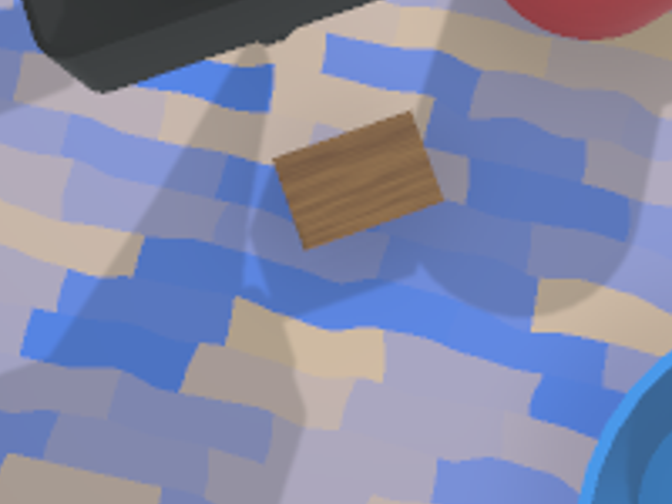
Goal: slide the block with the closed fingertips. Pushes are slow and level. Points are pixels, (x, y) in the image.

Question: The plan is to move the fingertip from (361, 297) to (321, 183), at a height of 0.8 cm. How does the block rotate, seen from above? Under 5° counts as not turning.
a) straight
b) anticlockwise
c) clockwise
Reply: c
